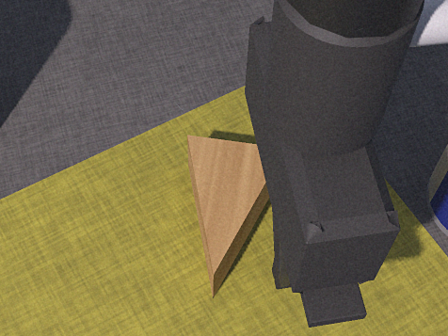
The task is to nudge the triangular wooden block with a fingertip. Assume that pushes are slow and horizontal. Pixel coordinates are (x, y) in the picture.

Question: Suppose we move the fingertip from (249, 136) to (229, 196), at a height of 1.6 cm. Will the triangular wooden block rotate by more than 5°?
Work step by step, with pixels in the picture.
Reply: In the picture, it goes mostly down.
The center of mass is at (228, 198).
The push's line passes through the center of mass.
Pushing down, through the center of mass, slides it with almost no turn.
Answer: No.
